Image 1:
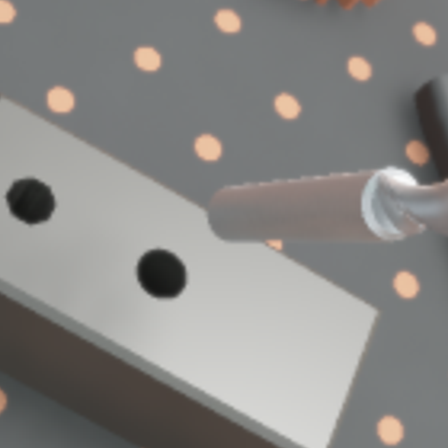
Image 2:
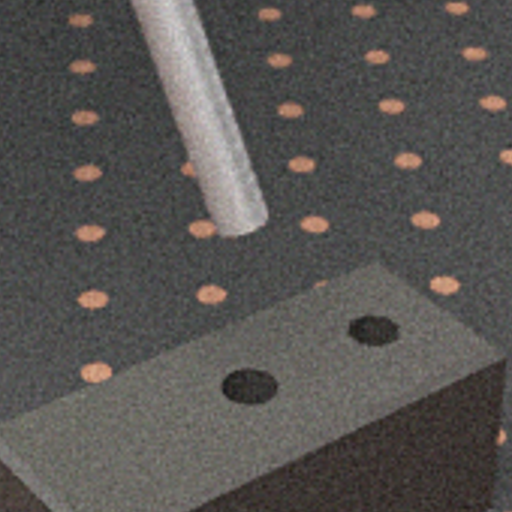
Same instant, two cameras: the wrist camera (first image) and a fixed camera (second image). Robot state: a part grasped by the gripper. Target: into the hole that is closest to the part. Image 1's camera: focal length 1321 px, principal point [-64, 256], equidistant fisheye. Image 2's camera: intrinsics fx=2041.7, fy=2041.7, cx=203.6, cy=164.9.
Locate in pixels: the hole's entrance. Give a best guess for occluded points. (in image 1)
[161, 274]
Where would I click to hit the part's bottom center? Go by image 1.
[230, 214]
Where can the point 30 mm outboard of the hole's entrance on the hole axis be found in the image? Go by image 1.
[262, 172]
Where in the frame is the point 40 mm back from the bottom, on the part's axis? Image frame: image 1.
[429, 202]
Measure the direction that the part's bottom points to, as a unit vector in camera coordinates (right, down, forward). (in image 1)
[-0.18, 0.00, 0.98]
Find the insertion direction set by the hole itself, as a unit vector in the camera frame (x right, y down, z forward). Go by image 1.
[-0.18, 0.35, 0.92]
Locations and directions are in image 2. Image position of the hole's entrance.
[250, 386]
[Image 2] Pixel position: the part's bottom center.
[244, 227]
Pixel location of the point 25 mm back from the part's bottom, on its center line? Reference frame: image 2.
[168, 17]
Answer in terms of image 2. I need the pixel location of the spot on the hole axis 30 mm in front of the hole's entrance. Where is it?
[253, 160]
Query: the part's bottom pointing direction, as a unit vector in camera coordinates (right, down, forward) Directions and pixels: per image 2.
[0.32, 0.87, 0.37]
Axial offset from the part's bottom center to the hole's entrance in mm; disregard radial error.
21.3 mm
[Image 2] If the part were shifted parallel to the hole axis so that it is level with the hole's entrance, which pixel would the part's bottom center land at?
[241, 384]
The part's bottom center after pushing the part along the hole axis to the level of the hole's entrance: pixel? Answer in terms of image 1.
[162, 281]
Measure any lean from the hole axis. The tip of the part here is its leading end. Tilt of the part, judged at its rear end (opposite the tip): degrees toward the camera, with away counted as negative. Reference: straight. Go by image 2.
-8.8°
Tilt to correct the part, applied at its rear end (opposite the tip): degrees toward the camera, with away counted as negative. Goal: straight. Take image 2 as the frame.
8.8°
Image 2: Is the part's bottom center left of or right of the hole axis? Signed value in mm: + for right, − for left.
-0.9
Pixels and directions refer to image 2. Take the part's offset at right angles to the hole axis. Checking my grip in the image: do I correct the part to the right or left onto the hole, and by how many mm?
Right, 0.9 mm
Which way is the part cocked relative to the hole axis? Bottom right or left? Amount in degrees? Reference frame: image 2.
right, 18.9°
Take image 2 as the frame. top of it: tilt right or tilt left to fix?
right
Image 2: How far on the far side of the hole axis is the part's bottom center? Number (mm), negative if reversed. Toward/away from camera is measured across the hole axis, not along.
+0.4
